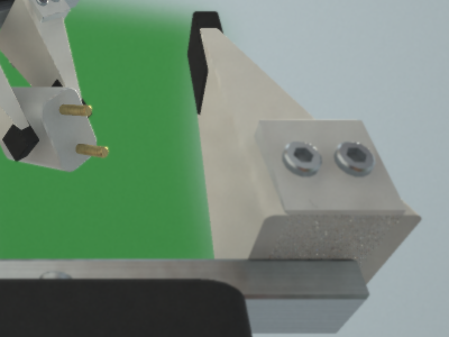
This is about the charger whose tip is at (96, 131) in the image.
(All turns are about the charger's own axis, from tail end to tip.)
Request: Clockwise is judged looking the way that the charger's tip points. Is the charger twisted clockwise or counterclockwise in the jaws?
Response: Clockwise
